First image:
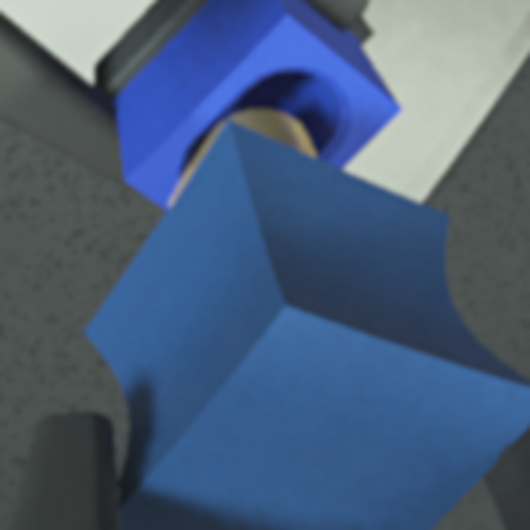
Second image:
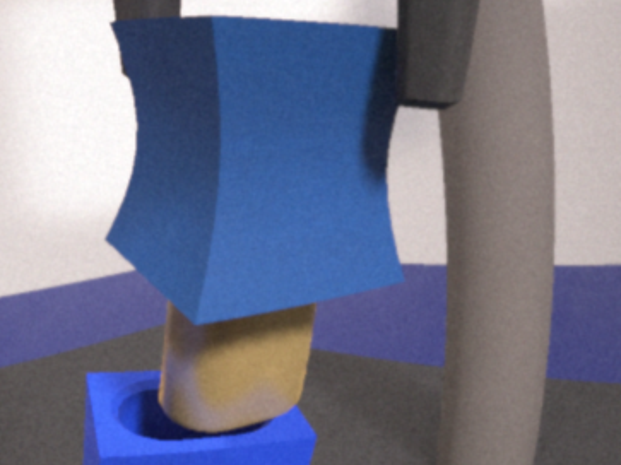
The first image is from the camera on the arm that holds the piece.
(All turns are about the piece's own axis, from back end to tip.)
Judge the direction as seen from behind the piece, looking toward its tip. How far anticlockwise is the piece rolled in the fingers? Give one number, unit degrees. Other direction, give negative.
-27
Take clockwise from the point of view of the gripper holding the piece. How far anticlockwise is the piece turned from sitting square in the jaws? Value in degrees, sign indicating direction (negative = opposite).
-27
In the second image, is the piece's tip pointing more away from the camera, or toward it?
away
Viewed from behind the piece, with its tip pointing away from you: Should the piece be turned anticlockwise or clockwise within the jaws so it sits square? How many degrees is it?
anticlockwise, 27 degrees
